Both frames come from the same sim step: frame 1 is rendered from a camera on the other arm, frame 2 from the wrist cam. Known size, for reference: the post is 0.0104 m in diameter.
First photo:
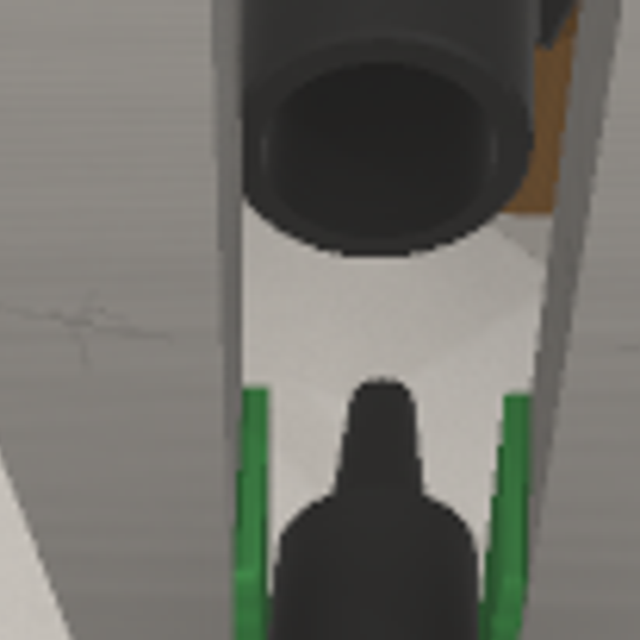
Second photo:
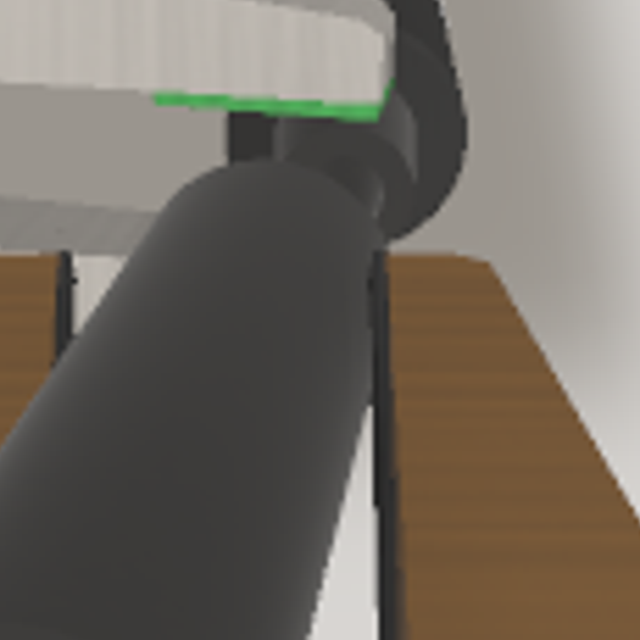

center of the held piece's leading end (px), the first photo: (378, 154)
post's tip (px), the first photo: (381, 402)
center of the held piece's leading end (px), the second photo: (267, 281)
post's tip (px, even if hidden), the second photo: (344, 236)
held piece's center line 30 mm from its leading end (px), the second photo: (163, 512)
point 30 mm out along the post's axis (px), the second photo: (342, 430)
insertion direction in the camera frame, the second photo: [0.09, -0.35, 0.93]
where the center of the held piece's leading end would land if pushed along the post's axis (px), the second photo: (274, 223)
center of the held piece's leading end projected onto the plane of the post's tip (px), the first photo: (371, 331)
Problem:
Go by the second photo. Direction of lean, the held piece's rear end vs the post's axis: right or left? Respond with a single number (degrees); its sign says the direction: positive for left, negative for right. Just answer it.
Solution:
6
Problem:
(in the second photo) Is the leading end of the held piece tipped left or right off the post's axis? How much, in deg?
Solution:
right, 6 degrees
